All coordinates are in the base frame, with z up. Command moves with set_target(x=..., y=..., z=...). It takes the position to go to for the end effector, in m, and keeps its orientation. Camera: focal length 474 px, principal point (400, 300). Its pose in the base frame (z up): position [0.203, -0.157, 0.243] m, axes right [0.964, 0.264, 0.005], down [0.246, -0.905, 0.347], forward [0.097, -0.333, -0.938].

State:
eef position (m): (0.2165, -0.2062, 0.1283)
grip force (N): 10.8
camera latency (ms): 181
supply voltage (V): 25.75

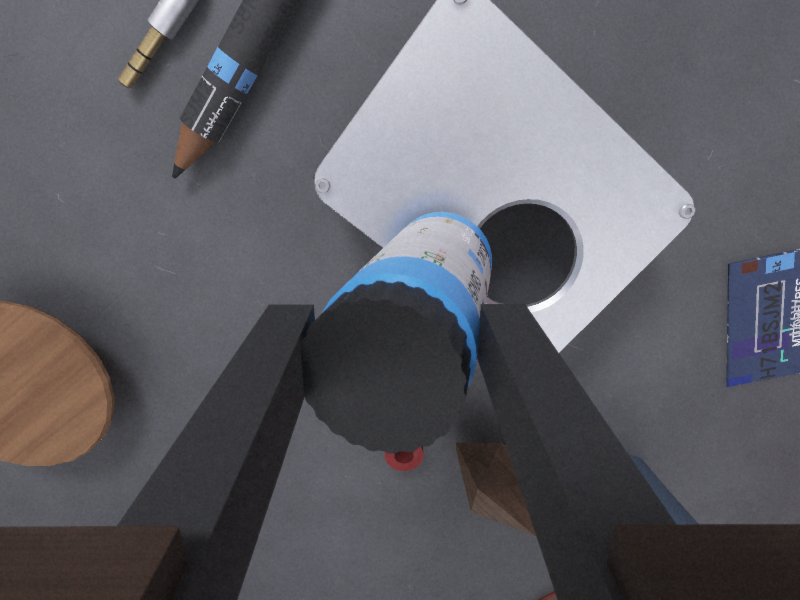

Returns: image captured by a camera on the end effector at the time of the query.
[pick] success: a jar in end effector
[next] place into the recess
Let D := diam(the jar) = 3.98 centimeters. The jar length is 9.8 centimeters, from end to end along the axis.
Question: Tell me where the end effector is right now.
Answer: (0.2165, -0.2062, 0.1283)

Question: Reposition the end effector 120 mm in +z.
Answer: set_target(x=0.2165, y=-0.2062, z=0.2483)
